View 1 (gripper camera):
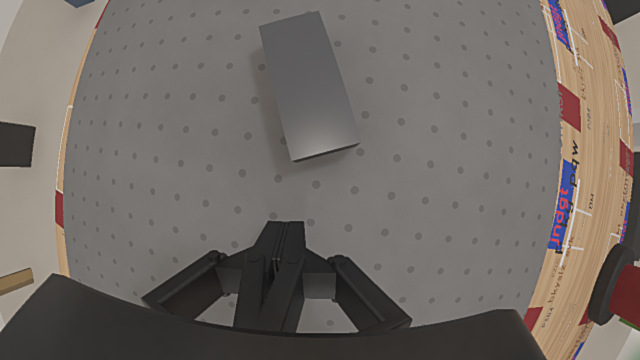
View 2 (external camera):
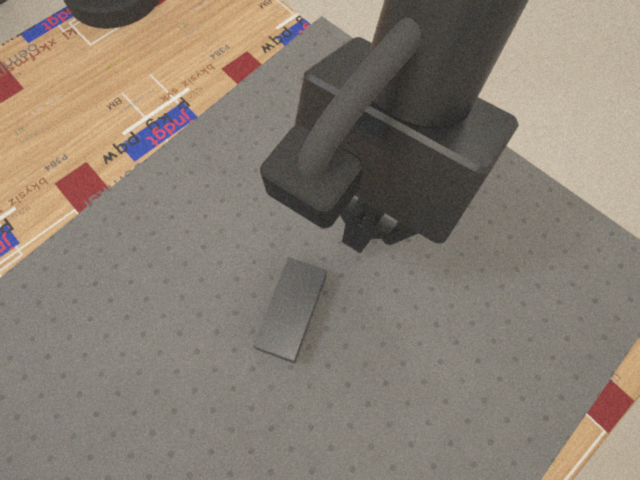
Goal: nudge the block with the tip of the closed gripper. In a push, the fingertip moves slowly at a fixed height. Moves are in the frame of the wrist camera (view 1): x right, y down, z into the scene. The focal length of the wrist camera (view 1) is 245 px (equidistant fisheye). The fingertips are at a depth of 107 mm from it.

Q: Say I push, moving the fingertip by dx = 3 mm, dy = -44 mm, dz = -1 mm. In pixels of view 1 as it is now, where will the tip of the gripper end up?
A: (293, 134)

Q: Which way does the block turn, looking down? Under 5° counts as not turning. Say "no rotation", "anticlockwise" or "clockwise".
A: no rotation

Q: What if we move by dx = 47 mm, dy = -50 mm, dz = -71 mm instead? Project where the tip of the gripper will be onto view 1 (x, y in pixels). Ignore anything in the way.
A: (484, 50)

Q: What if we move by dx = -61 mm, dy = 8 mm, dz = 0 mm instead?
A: (172, 242)
